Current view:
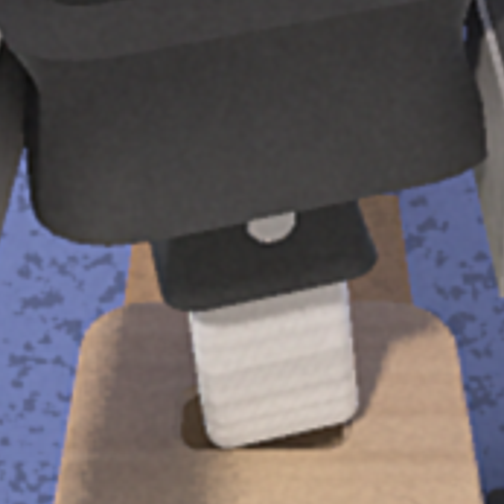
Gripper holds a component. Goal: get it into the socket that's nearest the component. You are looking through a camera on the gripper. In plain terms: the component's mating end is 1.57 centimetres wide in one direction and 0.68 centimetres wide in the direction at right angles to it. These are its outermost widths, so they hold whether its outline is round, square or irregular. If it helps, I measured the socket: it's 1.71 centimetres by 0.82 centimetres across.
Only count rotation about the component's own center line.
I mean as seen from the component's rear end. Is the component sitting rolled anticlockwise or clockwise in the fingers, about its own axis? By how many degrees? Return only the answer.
Anticlockwise, 12 deg
